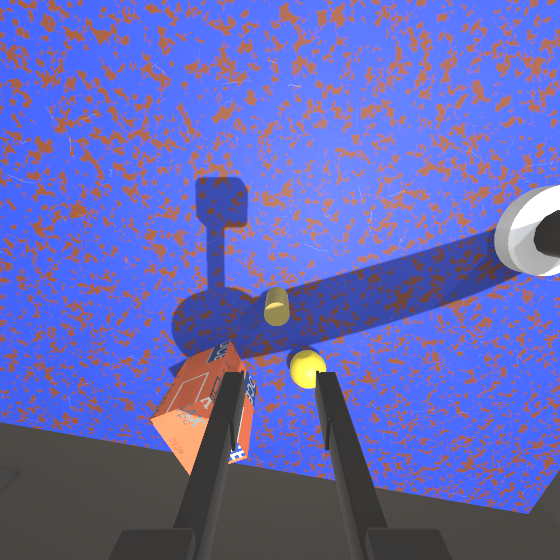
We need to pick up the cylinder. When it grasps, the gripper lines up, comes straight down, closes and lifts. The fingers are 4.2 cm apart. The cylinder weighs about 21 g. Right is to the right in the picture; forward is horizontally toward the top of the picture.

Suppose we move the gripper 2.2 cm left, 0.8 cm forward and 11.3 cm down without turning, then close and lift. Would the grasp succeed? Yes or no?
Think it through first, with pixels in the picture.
Open fingertips: (237, 302) and (279, 302)
Their height above the table: 3.1 cm
Way in: a finger hits the cylinder at (279, 318).
Answer: No

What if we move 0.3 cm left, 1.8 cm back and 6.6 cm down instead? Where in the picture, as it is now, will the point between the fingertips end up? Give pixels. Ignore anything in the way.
(276, 350)

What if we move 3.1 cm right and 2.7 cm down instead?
(324, 357)

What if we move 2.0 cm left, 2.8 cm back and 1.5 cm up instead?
(245, 442)

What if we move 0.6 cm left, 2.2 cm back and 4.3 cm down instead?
(271, 370)
